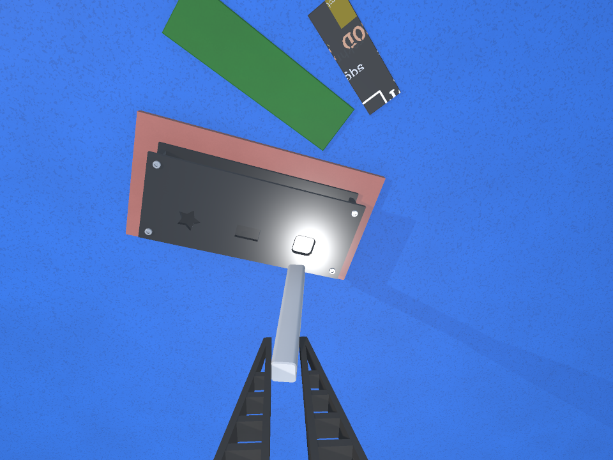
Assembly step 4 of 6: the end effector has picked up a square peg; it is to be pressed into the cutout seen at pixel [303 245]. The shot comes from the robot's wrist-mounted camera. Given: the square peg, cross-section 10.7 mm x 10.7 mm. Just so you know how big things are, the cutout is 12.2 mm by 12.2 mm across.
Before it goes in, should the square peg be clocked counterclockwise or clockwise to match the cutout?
clockwise

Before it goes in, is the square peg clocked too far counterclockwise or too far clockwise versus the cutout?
counterclockwise

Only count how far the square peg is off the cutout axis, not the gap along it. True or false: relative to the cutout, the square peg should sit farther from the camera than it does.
False

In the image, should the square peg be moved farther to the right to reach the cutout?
Yes

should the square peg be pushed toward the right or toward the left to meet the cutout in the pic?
toward the right

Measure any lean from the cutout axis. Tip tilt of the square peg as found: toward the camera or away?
As found, the tip is tilted 5° away from the camera.

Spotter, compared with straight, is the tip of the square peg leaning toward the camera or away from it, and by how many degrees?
Away from the camera, 5°

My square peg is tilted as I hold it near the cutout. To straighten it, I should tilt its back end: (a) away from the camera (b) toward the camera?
a

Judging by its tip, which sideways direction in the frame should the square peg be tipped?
Left

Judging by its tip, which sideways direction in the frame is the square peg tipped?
Right

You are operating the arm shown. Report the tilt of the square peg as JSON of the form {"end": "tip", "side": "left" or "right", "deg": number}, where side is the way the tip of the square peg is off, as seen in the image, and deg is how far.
{"end": "tip", "side": "right", "deg": 6}
